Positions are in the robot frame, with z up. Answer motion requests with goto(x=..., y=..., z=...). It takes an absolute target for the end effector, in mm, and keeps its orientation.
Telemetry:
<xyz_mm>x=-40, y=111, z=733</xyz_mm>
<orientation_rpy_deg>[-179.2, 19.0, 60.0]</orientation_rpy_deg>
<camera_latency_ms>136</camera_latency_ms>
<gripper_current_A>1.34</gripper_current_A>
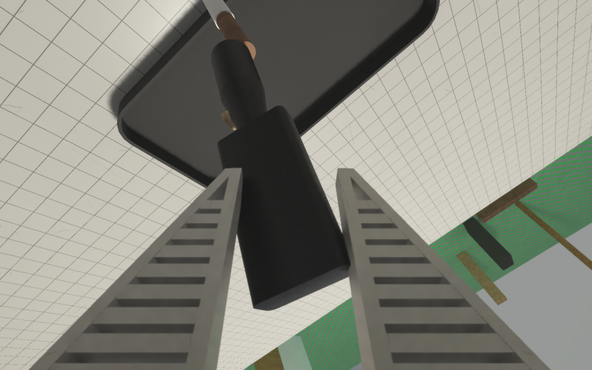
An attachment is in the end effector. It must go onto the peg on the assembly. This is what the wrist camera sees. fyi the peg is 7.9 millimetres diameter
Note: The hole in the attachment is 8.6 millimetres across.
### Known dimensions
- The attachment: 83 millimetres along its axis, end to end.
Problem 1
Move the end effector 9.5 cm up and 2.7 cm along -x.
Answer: goto(x=-67, y=111, z=828)
